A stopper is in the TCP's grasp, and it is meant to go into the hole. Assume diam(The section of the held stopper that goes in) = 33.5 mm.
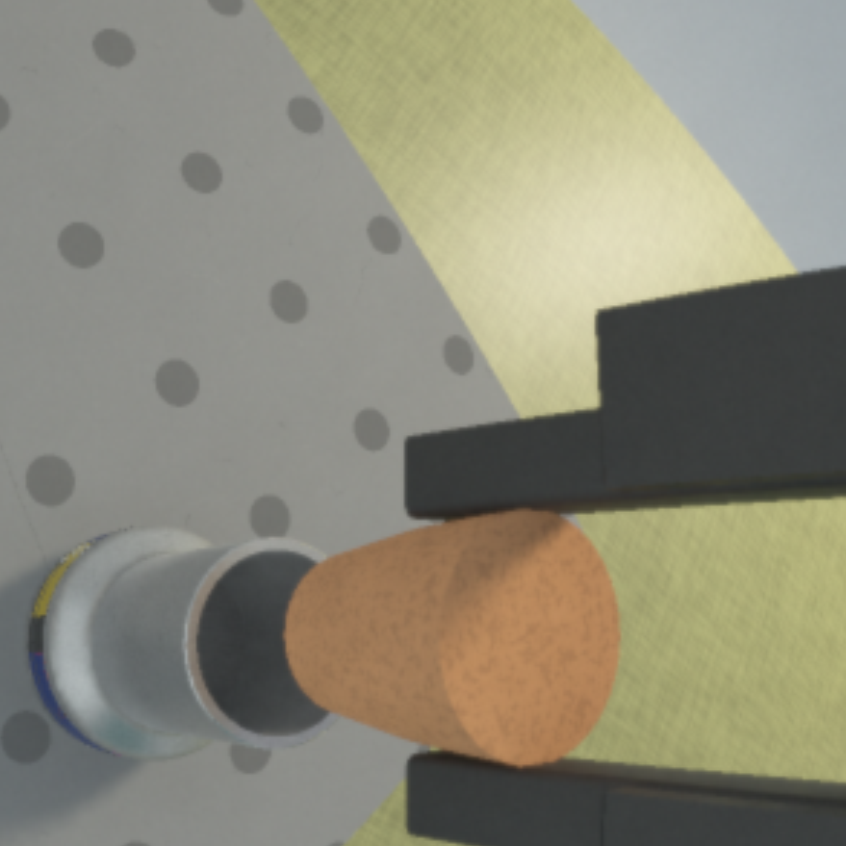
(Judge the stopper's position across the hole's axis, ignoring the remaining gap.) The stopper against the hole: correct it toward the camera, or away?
toward the camera
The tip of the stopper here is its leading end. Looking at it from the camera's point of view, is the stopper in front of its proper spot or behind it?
behind
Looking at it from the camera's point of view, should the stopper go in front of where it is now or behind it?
front
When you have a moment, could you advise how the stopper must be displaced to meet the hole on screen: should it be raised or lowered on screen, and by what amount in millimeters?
Lowered, 1.6 mm
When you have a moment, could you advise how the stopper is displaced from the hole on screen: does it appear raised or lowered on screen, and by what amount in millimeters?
Raised, 1.6 mm
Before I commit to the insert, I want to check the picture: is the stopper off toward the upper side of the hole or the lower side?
It's off toward the upper side in the picture.
